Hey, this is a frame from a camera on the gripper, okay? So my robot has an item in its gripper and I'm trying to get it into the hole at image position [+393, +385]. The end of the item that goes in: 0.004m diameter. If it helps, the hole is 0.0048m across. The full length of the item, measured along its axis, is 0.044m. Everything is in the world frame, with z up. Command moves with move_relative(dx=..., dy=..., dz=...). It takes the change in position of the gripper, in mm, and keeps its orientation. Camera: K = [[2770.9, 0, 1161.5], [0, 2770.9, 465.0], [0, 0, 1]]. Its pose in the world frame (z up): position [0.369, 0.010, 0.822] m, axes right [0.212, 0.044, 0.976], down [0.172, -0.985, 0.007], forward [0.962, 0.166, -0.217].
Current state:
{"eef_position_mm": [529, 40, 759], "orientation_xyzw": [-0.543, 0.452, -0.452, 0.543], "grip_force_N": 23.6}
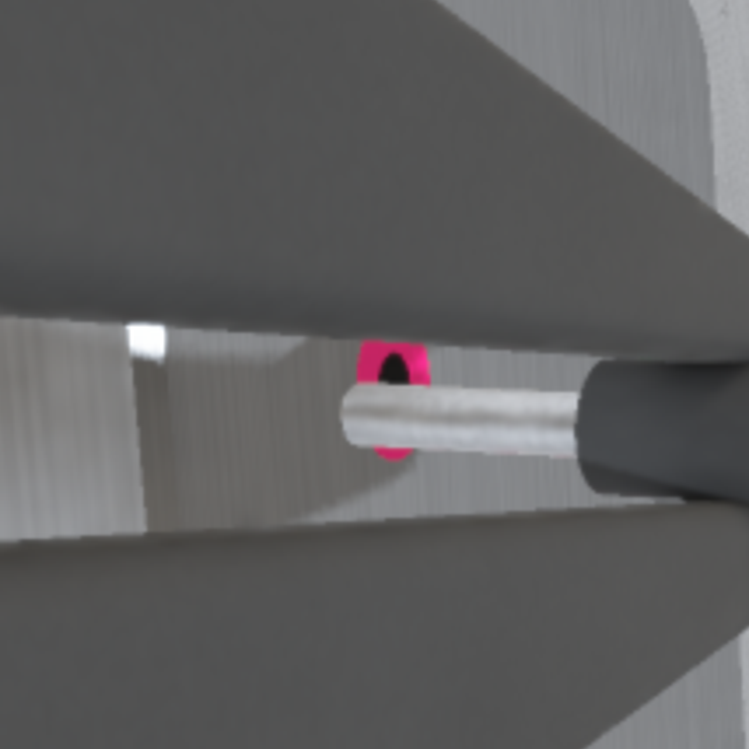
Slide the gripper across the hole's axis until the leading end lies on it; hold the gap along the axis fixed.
move_relative(dx=18, dy=6, dz=0)
